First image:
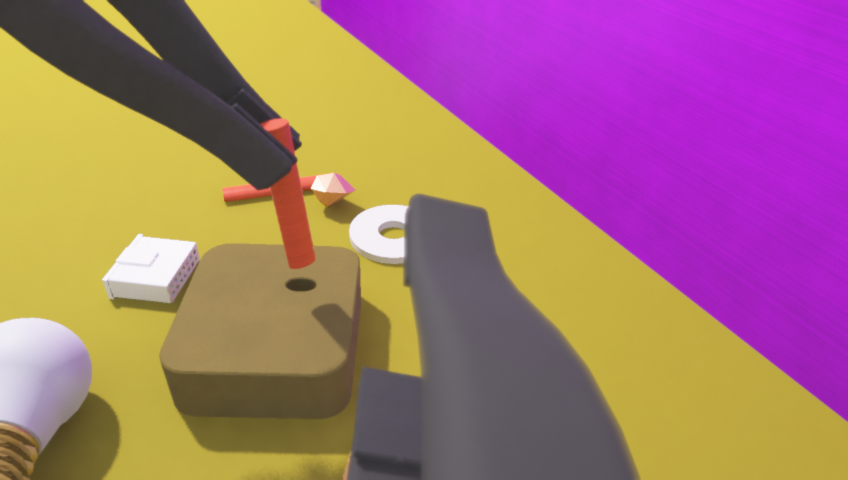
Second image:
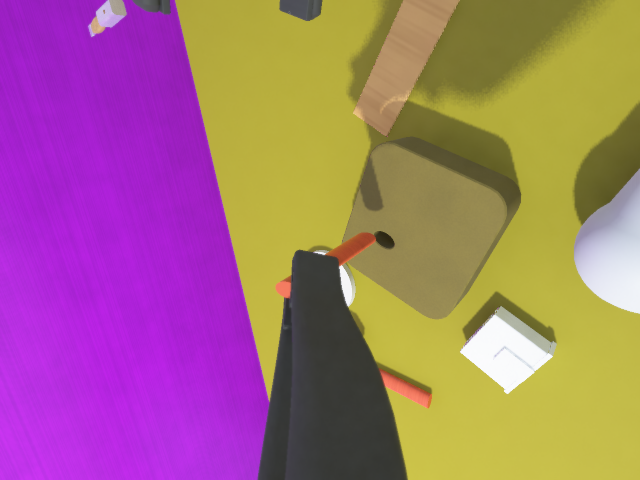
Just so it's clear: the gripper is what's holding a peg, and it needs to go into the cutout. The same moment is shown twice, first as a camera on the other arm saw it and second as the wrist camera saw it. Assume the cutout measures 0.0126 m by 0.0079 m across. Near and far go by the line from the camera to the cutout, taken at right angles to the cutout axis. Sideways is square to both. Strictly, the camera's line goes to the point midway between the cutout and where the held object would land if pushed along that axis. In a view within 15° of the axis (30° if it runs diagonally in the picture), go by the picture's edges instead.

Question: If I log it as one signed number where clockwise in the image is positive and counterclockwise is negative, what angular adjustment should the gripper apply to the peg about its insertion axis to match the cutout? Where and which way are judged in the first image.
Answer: 30°

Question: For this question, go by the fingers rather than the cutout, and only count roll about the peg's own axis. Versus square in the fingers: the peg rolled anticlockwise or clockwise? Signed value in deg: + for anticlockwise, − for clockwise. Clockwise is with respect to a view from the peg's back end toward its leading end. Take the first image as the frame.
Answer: 30

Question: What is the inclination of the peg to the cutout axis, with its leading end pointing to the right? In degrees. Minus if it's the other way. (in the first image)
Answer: 5

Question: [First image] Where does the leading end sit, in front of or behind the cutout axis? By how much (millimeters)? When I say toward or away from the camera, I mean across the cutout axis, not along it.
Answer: 5.7 mm in front

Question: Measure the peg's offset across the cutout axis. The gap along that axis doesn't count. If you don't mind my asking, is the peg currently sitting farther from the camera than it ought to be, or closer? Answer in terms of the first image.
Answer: closer

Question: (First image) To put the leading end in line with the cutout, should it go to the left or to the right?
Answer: Left
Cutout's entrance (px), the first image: x=301, y=284
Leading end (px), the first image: x=302, y=262
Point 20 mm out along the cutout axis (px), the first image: x=297, y=246
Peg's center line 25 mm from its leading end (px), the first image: x=291, y=211
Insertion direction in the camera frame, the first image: [-0.04, 0.79, 0.61]
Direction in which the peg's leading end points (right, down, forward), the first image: [0.03, 0.76, 0.65]
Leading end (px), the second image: x=365, y=238
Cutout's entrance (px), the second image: x=383, y=239
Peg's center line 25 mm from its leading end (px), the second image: x=338, y=256
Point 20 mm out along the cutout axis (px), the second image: x=362, y=252
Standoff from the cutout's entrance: 16.4 mm
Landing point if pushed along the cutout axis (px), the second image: x=382, y=229
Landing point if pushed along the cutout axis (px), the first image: x=305, y=293

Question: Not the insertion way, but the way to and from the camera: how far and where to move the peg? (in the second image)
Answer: 3.0 mm farther from the camera

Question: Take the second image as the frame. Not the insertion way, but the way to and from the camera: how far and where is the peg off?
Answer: 3.0 mm too close to the camera
